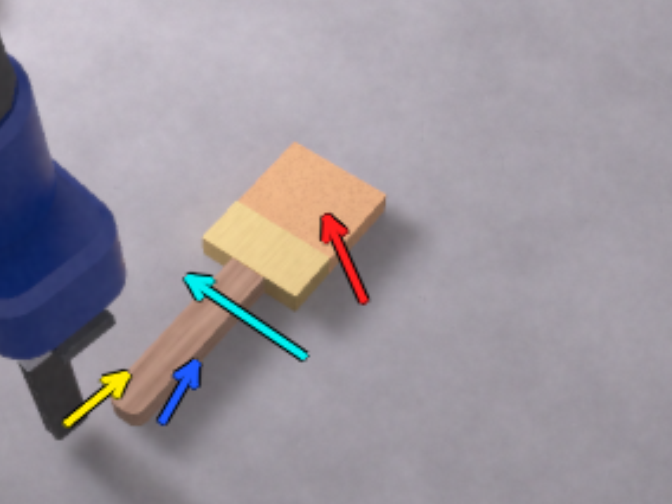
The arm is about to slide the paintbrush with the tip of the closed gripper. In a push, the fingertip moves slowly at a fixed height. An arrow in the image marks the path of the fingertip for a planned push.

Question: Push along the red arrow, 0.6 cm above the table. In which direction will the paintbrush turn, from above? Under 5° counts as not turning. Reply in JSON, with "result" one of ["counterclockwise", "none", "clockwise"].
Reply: {"result": "counterclockwise"}
